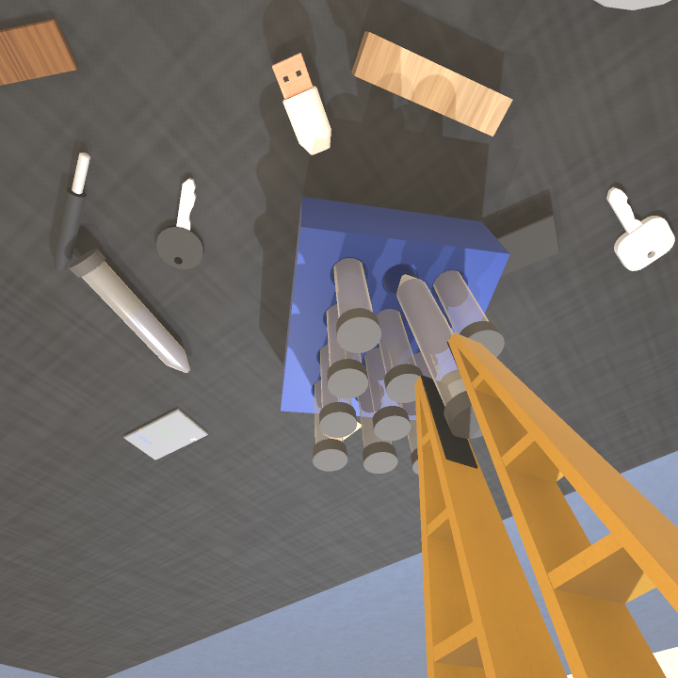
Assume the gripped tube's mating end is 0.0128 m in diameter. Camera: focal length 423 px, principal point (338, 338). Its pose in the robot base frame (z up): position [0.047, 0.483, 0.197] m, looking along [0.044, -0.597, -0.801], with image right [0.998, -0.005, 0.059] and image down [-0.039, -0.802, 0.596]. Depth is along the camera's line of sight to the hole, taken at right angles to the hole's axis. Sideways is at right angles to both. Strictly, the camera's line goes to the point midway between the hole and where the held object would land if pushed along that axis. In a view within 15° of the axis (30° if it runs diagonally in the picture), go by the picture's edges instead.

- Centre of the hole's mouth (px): (400, 280)
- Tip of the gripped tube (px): (404, 277)
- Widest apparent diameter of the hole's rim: 34 px
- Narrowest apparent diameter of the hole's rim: 29 px
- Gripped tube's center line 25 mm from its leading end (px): (421, 311)
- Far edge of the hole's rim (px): (405, 293)
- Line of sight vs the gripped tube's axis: 35.0°
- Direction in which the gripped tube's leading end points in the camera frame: [-0.14, -0.63, 0.77]
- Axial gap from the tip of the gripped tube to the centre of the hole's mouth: 1 mm
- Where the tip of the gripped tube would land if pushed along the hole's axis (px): (404, 276)
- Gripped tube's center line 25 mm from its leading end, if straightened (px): (416, 309)
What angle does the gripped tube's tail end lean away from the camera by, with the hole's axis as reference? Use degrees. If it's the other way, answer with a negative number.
4.1
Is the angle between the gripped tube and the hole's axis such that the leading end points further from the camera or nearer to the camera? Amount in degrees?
4.1° nearer
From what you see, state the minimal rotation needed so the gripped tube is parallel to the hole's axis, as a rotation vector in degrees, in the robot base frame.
[-3, -4, 0]
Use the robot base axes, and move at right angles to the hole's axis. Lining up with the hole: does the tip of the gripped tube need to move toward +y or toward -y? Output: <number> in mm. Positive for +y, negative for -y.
-2
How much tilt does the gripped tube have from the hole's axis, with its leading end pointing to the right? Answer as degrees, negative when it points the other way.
-3.2
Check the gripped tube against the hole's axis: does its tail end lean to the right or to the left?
Right
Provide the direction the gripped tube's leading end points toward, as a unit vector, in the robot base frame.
[-0.08, 0.04, -1.00]
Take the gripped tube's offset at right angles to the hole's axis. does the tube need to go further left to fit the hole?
yes
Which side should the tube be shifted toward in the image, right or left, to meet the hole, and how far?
Left, 2 mm
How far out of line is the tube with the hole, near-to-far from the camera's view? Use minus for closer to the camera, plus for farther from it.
-1 mm
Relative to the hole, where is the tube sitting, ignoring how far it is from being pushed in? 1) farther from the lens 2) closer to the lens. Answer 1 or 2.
2
